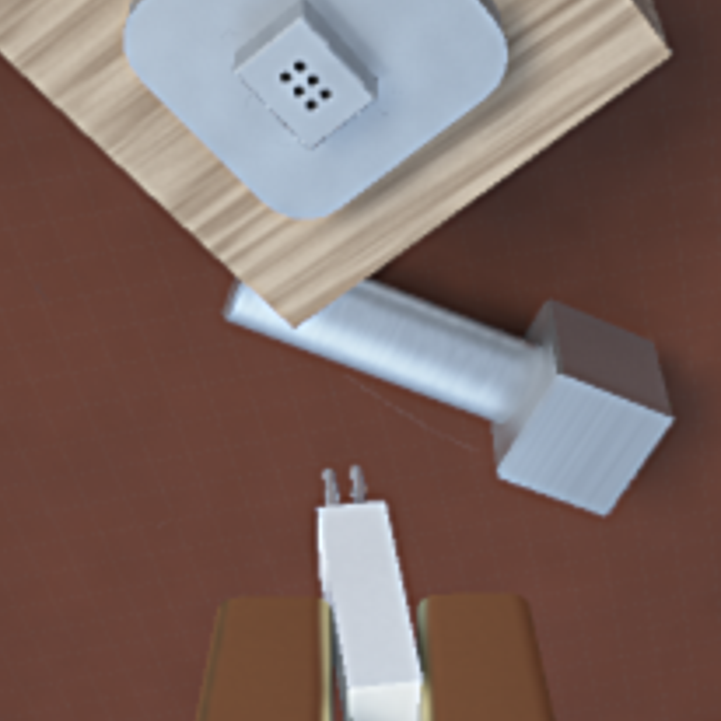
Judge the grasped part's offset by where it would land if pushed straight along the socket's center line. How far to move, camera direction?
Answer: 1 mm away from the camera.
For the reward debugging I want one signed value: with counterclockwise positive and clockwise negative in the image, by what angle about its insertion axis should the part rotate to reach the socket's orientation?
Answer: 40.0°
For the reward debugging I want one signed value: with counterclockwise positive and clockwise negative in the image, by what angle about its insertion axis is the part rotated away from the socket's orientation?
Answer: -40.0°
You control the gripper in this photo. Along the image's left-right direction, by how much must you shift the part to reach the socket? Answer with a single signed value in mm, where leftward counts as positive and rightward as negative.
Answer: +5 mm
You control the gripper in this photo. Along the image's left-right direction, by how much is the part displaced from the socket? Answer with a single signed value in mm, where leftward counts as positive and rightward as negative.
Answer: -5 mm
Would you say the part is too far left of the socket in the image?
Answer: No
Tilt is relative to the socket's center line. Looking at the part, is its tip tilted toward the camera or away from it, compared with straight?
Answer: toward
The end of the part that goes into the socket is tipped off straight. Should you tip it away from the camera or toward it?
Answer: away
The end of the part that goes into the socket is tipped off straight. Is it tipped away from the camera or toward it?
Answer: toward
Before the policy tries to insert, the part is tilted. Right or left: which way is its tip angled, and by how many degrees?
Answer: Left, 6.7 degrees
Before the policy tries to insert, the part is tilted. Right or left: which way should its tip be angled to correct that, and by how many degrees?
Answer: Right, 6.7 degrees
